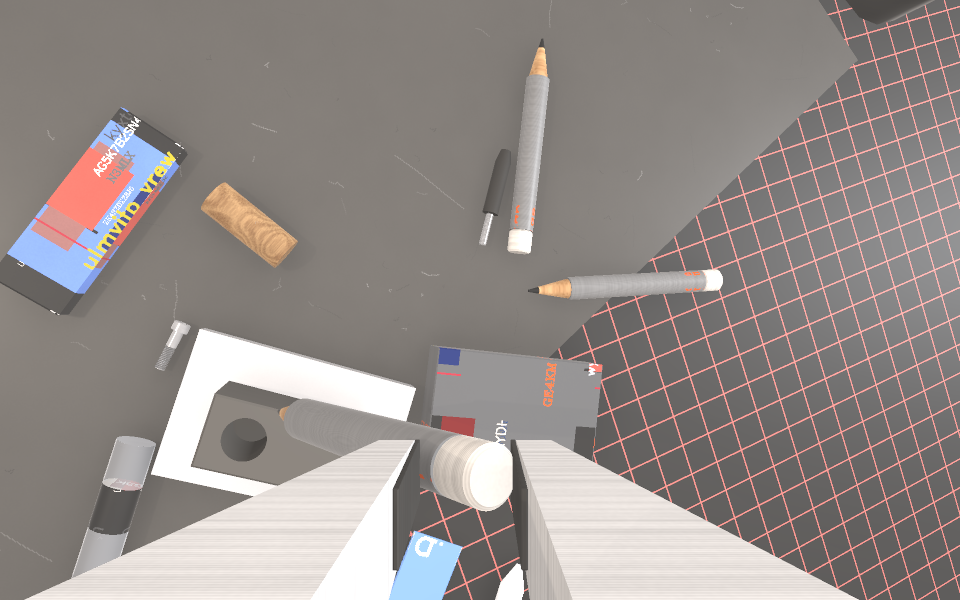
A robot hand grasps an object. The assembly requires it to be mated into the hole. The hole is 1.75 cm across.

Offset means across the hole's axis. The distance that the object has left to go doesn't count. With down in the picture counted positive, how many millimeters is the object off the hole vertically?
-17 mm
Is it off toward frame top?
Yes
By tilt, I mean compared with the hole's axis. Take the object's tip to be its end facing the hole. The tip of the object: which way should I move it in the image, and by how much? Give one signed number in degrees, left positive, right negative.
-21.1°
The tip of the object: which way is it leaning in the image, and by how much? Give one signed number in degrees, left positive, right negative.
21.1°
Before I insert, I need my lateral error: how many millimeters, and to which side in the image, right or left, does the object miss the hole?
15 mm, right
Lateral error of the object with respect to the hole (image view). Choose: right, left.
Right
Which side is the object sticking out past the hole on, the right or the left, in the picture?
right
